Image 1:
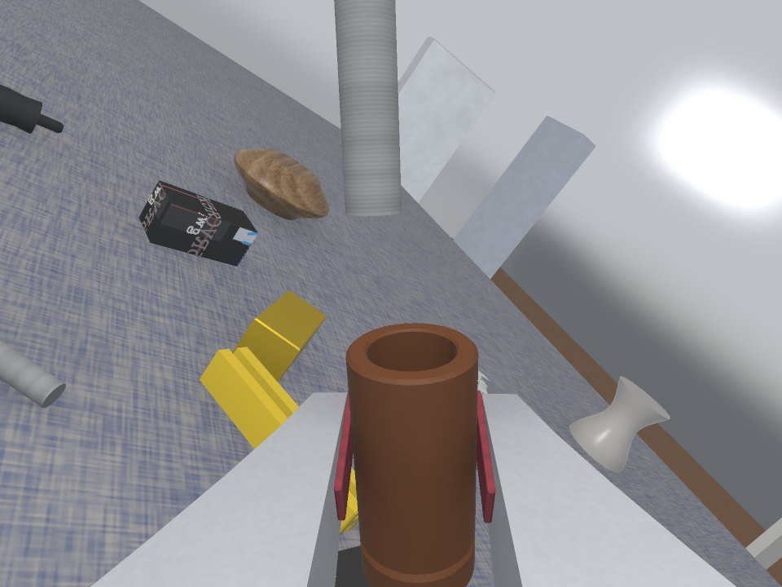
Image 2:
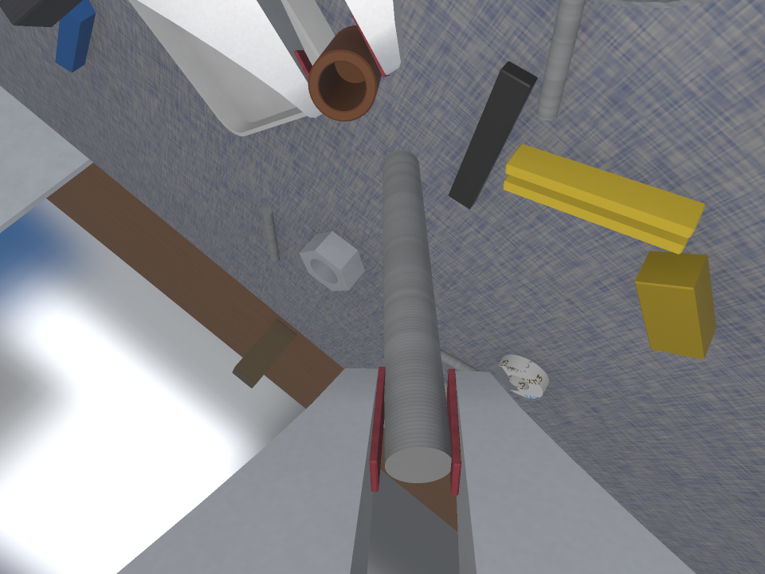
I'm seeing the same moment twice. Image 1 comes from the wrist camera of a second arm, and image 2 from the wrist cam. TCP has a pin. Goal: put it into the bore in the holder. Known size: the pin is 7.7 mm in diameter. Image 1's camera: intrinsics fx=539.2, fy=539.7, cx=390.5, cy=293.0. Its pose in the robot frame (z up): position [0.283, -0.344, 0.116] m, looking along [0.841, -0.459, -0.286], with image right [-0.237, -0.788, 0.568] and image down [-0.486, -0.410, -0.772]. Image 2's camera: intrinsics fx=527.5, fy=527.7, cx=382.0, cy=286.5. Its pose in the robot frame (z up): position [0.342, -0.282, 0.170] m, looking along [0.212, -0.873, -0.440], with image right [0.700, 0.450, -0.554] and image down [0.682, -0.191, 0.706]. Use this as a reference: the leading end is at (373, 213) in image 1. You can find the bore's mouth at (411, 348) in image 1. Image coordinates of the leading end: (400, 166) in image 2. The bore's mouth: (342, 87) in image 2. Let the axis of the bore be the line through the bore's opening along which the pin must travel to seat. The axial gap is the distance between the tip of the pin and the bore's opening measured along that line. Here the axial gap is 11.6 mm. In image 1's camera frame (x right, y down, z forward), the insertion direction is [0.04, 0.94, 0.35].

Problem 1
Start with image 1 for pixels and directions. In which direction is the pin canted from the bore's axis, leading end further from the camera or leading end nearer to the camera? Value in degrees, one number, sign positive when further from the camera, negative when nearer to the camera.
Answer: -8
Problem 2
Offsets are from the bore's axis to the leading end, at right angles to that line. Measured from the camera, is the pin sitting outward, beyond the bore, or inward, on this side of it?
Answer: Outward
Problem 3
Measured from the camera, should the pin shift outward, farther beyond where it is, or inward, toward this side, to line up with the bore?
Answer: Inward
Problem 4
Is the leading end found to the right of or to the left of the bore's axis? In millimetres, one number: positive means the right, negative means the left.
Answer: -3.9
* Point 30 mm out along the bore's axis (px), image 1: (402, 57)
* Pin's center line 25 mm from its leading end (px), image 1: (365, 13)
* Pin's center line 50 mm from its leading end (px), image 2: (411, 345)
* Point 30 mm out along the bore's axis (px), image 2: (319, 133)
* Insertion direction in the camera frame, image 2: [0.07, -0.57, 0.82]
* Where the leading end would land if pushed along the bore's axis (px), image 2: (402, 146)
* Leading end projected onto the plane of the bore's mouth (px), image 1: (377, 293)
